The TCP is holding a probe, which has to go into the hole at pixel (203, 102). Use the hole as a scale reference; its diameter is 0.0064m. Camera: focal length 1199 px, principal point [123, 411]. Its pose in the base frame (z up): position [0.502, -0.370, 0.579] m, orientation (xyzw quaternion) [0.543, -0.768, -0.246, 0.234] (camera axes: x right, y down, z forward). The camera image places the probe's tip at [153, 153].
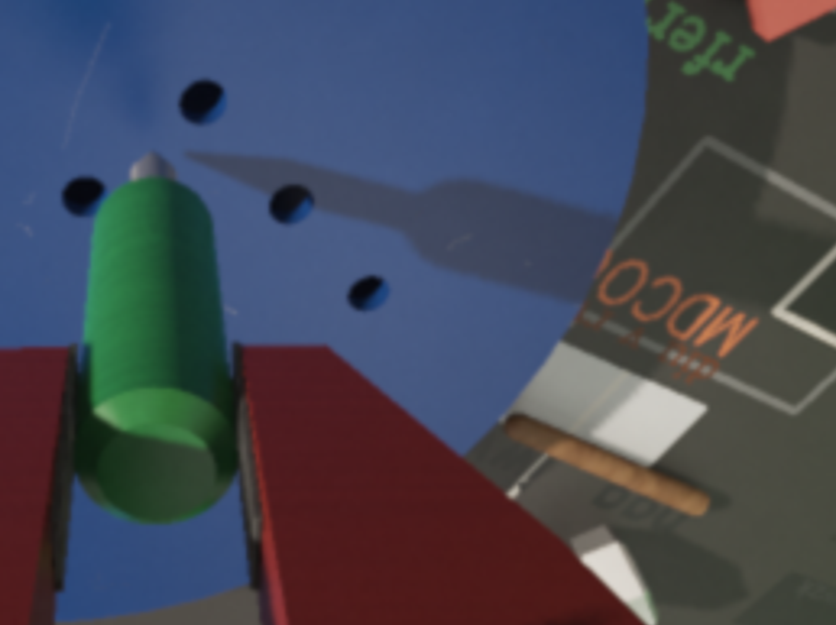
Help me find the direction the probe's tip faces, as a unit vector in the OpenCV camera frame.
[0.02, -0.54, 0.84]
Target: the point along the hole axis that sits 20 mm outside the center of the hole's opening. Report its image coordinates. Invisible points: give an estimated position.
[227, 177]
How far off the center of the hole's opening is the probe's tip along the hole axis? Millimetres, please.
3 mm
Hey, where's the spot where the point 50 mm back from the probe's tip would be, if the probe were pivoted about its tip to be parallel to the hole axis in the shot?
[210, 392]
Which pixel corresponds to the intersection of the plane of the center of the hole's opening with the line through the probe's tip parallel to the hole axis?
[150, 142]
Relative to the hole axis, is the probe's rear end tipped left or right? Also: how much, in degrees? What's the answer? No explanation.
left, 4°
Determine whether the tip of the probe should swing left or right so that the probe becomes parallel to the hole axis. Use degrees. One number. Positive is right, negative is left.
-4
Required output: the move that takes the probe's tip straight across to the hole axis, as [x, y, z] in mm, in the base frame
[3.0, -8.1, 0.0]
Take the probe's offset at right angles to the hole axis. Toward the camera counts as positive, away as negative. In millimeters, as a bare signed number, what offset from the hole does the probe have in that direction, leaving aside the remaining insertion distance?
-3
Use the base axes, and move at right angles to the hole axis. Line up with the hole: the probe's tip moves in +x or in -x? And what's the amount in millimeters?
+x, 3 mm
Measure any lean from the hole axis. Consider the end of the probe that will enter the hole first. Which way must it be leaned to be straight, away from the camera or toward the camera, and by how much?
Toward the camera, 8°
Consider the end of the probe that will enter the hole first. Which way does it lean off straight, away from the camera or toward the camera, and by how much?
Away from the camera, 8°
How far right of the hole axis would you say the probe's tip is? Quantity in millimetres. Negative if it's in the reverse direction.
-8
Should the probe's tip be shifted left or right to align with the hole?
right
